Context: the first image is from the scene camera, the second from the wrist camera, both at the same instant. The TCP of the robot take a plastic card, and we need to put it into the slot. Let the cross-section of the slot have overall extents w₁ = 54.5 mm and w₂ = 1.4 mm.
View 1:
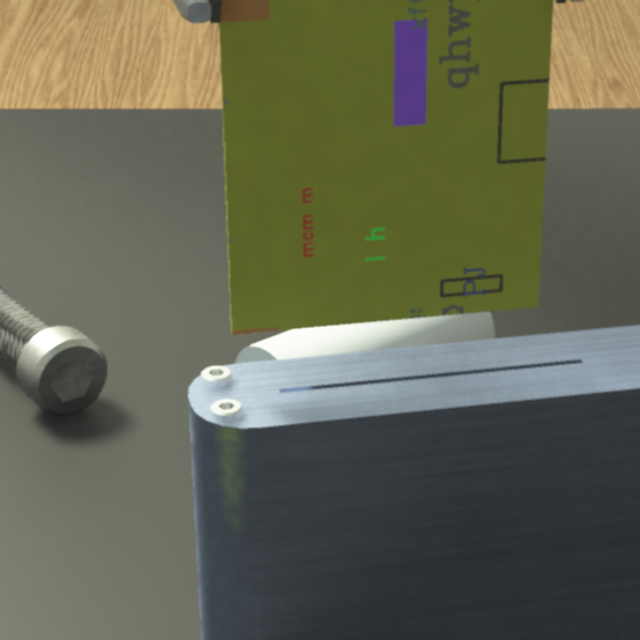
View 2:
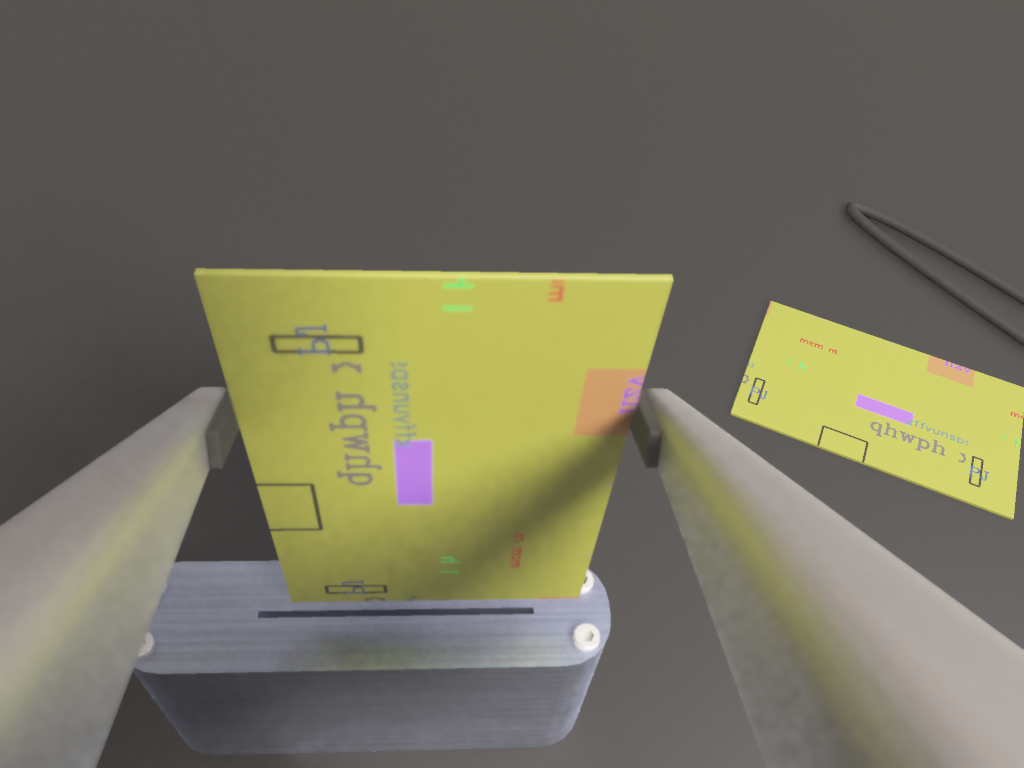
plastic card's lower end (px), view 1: (387, 320)
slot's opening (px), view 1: (433, 375)
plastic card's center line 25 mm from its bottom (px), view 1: (388, 185)
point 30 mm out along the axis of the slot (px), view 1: (436, 218)
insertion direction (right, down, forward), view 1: [-0.02, 0.87, 0.49]
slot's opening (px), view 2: (397, 612)
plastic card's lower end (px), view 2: (437, 598)
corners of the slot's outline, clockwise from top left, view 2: (263, 611), (529, 607), (529, 614), (262, 617)
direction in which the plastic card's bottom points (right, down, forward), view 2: [-0.06, 0.61, 0.79]
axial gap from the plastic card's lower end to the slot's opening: 10.7 mm
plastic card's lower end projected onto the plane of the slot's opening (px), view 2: (437, 621)
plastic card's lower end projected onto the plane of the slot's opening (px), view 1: (387, 374)
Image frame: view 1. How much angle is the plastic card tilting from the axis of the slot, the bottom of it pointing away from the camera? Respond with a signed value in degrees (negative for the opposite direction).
0
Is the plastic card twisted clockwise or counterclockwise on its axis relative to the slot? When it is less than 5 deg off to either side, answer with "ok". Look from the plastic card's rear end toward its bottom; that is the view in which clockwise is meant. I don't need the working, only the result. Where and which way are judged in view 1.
ok
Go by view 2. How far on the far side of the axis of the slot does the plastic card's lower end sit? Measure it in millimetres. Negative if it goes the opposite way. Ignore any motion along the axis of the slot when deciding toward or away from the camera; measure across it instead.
-2.4
